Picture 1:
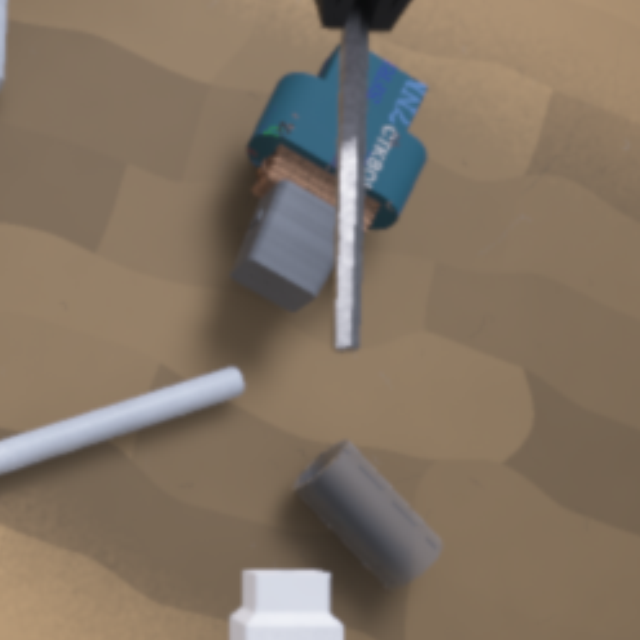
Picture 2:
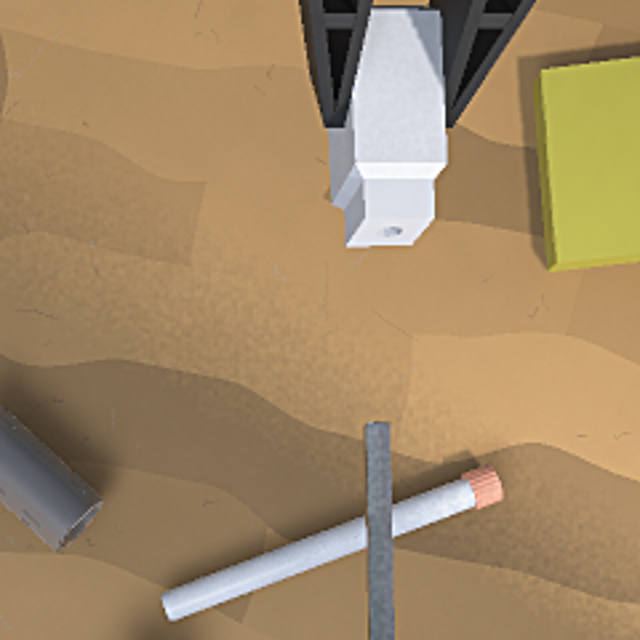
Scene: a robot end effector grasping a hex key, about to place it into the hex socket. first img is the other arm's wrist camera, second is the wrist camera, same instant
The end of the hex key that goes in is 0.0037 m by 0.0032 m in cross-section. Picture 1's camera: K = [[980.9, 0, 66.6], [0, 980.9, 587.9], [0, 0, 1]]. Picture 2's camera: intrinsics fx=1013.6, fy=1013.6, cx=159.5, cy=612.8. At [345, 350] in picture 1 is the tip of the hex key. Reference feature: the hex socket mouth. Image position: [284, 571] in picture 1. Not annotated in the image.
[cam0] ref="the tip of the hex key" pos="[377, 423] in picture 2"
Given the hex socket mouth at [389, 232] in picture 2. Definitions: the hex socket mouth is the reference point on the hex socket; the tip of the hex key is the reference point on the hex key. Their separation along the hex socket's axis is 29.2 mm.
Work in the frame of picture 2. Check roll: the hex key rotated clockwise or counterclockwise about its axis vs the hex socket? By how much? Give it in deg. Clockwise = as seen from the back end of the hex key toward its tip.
Hard to tell from this view: probably between 23 degrees clockwise and 22 degrees counterclockwise. A closer look or another angle would help.
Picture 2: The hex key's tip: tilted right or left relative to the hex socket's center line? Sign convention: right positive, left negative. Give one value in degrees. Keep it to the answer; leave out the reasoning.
1
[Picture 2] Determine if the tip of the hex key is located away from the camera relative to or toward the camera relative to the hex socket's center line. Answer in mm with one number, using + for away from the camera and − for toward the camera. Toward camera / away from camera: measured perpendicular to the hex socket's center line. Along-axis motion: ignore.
-9.8
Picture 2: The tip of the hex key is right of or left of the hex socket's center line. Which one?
Left
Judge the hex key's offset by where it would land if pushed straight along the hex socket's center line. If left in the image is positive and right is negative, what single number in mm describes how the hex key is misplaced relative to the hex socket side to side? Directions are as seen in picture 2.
+2.8 mm
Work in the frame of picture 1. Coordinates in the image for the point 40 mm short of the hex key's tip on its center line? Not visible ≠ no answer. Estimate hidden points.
[354, 36]
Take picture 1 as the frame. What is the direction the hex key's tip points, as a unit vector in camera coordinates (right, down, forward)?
[-0.02, 1.00, 0.04]
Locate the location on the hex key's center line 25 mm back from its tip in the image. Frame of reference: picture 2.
[380, 608]
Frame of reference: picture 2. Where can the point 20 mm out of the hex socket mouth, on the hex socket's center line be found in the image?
[395, 370]
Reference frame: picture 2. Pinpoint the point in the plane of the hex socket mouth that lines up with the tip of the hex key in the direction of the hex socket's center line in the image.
[367, 208]
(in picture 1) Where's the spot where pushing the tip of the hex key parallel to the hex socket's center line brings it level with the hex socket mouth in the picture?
[341, 575]
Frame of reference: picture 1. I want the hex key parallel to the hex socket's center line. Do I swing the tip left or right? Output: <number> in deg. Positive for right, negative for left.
1
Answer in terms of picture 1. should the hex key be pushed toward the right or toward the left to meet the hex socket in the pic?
toward the left
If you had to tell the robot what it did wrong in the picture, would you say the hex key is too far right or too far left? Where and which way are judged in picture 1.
I'd say it's too far right.
